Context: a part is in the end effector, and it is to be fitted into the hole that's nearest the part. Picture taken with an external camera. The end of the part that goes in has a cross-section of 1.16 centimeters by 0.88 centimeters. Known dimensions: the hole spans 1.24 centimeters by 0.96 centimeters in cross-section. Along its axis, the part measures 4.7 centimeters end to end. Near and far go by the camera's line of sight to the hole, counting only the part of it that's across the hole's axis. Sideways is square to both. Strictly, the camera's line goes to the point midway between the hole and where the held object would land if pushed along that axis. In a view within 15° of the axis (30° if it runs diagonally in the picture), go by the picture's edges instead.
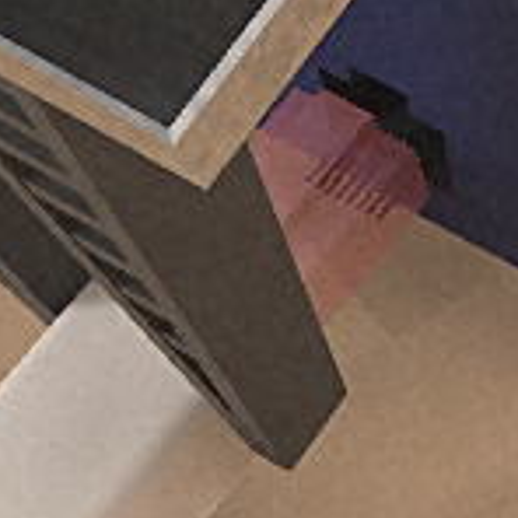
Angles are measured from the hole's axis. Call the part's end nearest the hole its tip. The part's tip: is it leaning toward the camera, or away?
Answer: toward
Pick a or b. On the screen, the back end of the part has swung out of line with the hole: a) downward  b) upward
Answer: a
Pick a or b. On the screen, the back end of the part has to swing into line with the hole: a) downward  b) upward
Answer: b
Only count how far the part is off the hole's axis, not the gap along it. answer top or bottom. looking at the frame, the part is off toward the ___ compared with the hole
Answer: top
